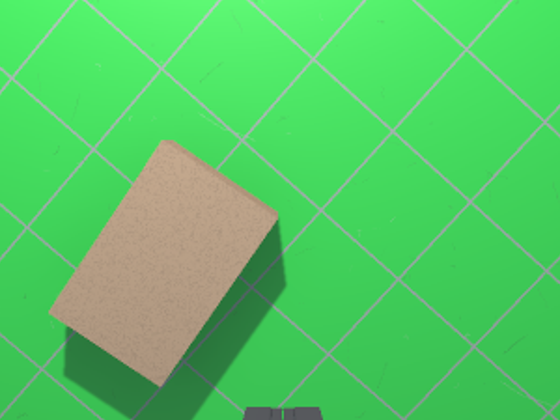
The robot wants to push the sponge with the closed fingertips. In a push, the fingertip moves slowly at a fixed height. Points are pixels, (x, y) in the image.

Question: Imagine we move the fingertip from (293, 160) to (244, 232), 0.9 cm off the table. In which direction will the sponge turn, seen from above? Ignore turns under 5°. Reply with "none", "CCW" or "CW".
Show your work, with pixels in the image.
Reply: In the image, it goes mostly down.
The center of mass is at (166, 260).
The push's line passes right of the center of mass.
Pushing down, right of the center of mass, turns it clockwise.
Answer: CW
